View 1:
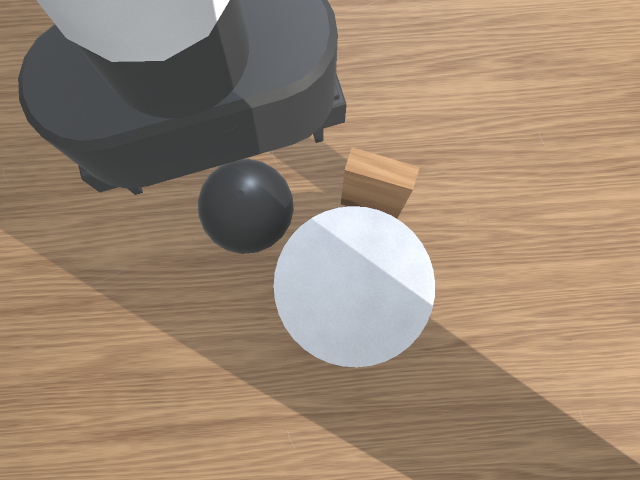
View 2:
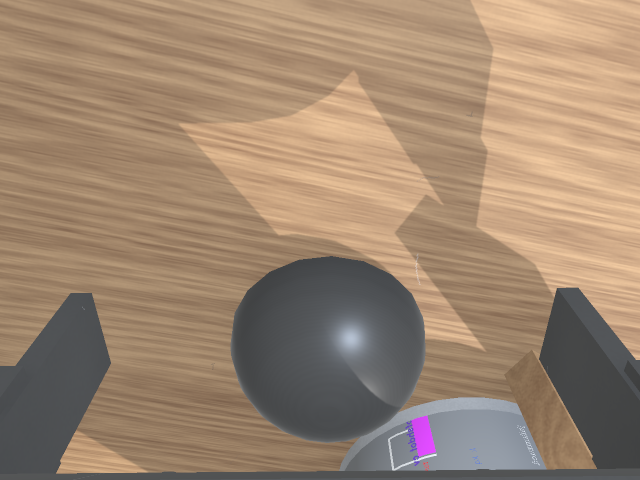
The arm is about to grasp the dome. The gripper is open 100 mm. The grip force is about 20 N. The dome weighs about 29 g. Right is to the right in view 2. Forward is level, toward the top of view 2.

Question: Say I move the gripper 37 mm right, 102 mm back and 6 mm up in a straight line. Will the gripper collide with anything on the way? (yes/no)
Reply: yes
